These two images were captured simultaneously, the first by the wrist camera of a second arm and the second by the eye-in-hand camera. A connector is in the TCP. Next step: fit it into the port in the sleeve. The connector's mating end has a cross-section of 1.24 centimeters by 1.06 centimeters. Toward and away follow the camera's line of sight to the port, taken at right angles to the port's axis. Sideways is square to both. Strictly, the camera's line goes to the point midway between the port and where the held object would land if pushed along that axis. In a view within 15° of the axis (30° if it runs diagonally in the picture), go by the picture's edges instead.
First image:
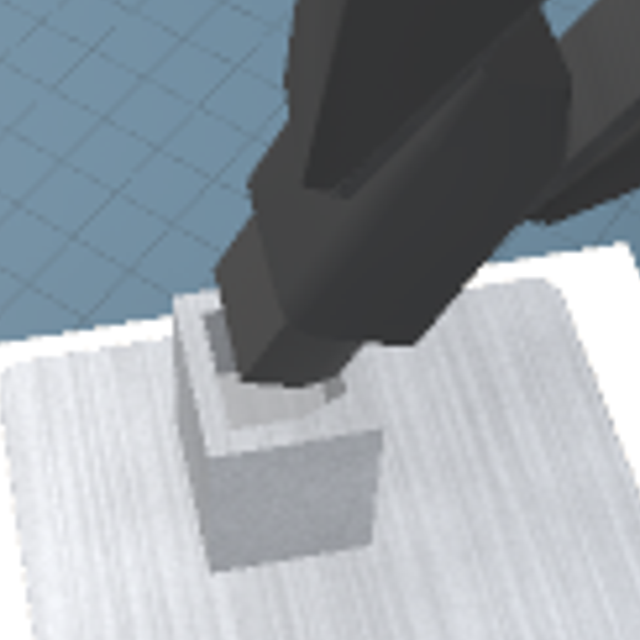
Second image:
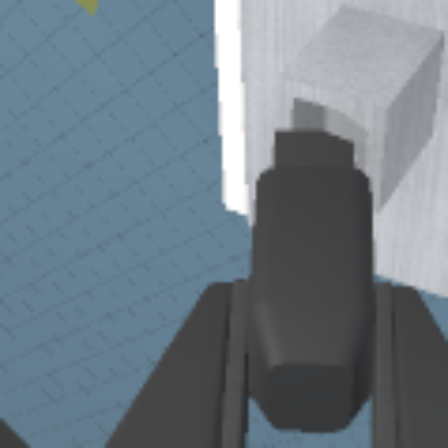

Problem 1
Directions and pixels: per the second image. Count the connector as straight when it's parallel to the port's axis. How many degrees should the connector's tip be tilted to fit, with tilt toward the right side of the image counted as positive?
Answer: 22°
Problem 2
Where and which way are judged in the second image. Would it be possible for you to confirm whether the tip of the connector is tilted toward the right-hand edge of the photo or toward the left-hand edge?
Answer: It is tilted toward the left-hand edge.
